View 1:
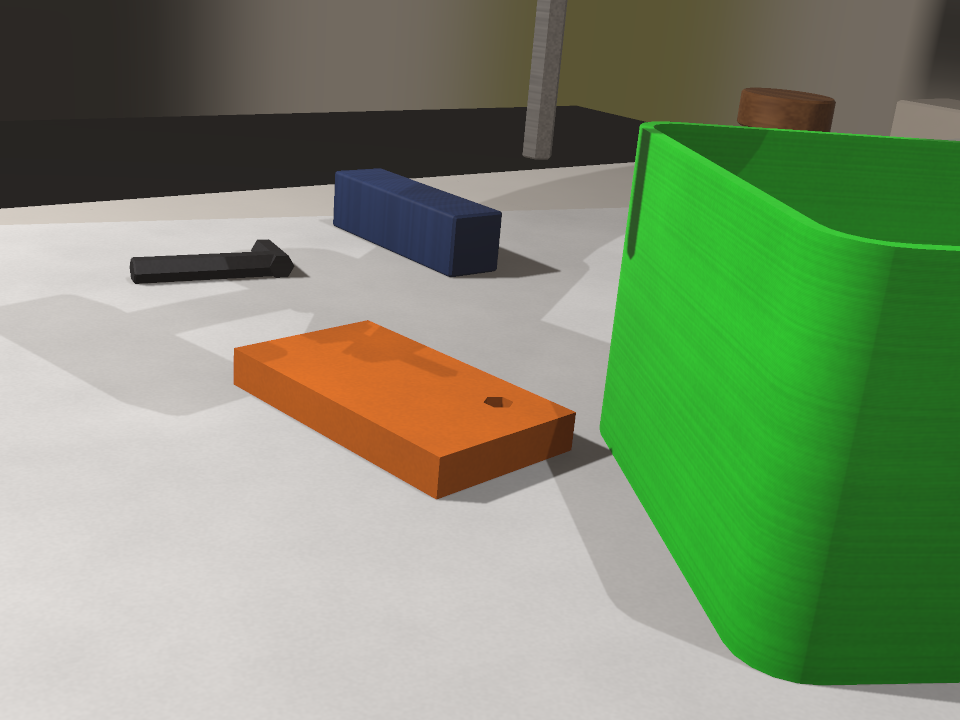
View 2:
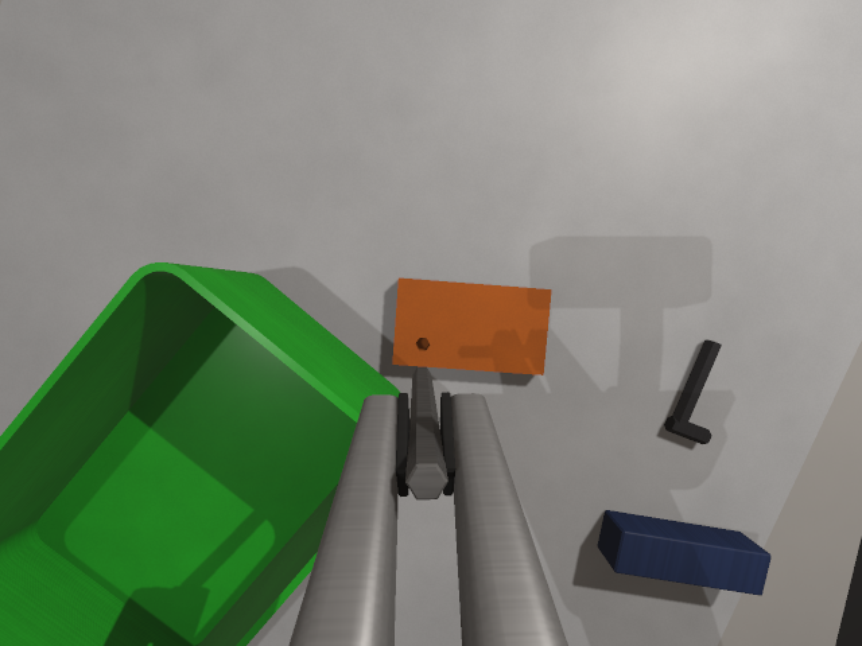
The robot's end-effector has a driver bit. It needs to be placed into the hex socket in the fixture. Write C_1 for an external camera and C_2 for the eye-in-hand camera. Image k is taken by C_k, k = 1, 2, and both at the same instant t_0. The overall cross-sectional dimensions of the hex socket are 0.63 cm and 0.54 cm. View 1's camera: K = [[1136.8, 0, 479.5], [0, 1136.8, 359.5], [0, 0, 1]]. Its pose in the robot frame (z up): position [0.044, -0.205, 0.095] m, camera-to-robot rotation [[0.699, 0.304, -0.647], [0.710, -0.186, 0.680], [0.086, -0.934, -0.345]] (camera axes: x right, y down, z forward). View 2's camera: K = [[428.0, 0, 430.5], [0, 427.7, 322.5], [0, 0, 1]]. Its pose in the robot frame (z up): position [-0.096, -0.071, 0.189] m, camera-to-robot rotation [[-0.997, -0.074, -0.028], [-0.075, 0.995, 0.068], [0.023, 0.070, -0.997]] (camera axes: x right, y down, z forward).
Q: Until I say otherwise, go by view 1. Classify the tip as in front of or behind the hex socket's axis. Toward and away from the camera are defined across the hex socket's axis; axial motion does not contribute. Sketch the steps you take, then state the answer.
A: Tip at (536, 157), hex socket at (498, 402)
Gap along the axis ≈ 49.0 mm
Pushed straight in, it lands at (511, 398)
Its miss has a component of 5.0 px away from the viewer
Scale that way ≈ 1.87 px/mm
Offset = 5.0 / 1.87 = 2.7 mm
Answer: behind
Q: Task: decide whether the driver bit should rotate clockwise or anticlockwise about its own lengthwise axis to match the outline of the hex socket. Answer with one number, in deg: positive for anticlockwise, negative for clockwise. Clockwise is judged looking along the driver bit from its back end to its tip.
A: -5
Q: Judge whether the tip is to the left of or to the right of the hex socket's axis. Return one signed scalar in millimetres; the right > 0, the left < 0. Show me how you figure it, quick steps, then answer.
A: Tip at (536, 157), hex socket at (498, 402)
Gap along the axis ≈ 49.0 mm
Pushed straight in, it lands at (511, 398)
Its miss has a component of 12.8 px to the right
Scale that way ≈ 4.97 px/mm
Offset = 12.8 / 4.97 = 2.6 mm
Answer: 2.6
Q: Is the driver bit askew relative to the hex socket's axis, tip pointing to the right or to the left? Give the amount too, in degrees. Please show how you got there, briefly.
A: Tip at (536, 157)
20 mm back along its center line: (547, 47)
If it were straight, that would be at (548, 47)
The difference has a component of 0.4 px to the left
At about 5.52 px/mm, that's 0.4 / 5.52 = 0.1 mm
Its back end leans asin(0.1 / 20) = 0° that way
Answer: 0 degrees
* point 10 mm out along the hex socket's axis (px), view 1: (503, 355)
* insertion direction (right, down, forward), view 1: [-0.09, 0.93, 0.35]
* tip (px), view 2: (422, 374)
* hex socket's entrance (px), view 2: (422, 344)
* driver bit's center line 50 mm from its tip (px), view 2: (424, 424)
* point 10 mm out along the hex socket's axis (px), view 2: (422, 347)
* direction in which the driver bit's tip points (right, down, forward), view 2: [-0.03, -0.07, 1.00]
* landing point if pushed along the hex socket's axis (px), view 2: (421, 352)
